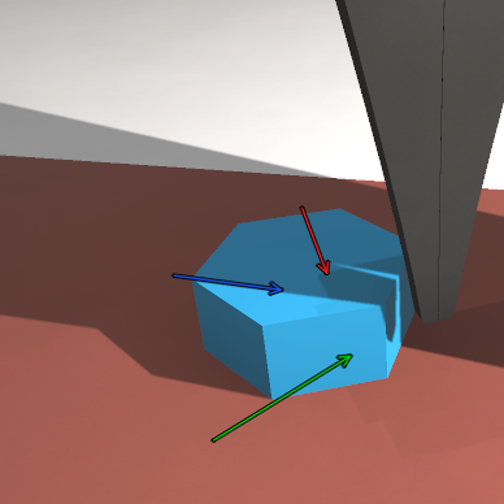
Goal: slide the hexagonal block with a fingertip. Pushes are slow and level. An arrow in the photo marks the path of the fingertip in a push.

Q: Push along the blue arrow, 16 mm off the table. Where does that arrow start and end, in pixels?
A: From (173, 275) to (280, 289)

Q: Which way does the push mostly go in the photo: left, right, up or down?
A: right

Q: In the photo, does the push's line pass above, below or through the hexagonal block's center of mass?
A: Through it

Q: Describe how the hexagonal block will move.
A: It slides along with almost no turn.
